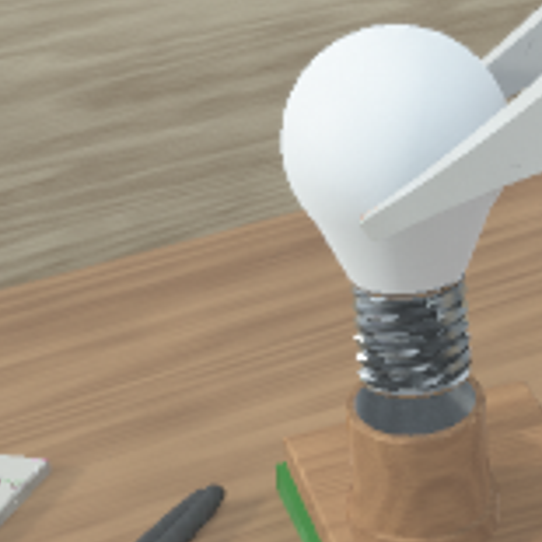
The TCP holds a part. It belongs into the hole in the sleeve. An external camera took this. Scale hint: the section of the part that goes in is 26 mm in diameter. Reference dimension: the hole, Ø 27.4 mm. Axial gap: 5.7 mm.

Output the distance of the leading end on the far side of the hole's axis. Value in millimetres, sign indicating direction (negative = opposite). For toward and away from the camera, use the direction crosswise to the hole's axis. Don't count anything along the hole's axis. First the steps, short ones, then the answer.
Leading end at (416, 375), hole at (415, 400)
Gap along the axis ≈ 5.7 mm
Pushed straight in, it lands at (417, 396)
Its miss has a component of 3.4 px away from the camera
Scale that way ≈ 2.55 px/mm
Offset = 3.4 / 2.55 = 1.3 mm
Answer: 1.3
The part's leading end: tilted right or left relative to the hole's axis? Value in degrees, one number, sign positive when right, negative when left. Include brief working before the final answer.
Leading end at (416, 375)
50 mm back along its center line: (399, 168)
If it were straight, that would be at (401, 182)
The difference has a component of 0.9 px left
At about 4.67 px/mm, that's 0.9 / 4.67 = 0.2 mm
Its back end leans asin(0.2 / 50) = 0° that way
Answer: 0
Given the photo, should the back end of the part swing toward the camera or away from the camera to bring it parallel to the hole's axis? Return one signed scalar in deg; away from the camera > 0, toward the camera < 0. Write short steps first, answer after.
Leading end at (416, 375)
50 mm back along its center line: (399, 168)
If it were straight, that would be at (401, 182)
The difference has a component of 17.1 px away from the camera
At about 2.28 px/mm, that's 17.1 / 2.28 = 7.5 mm
Its back end leans asin(7.5 / 50) = 9° that way, so its leading end points toward the camera
Answer: -9
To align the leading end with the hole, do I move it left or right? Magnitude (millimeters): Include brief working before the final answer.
Leading end at (416, 375), hole at (415, 400)
Gap along the axis ≈ 5.7 mm
Pushed straight in, it lands at (417, 396)
Its miss has a component of 2.8 px right
Scale that way ≈ 4.43 px/mm
Offset = 2.8 / 4.43 = 0.6 mm
Answer: left, 0.6 mm
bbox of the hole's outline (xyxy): [354, 365, 475, 436]
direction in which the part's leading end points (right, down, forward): [0.05, 0.92, 0.39]
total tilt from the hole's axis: 9°
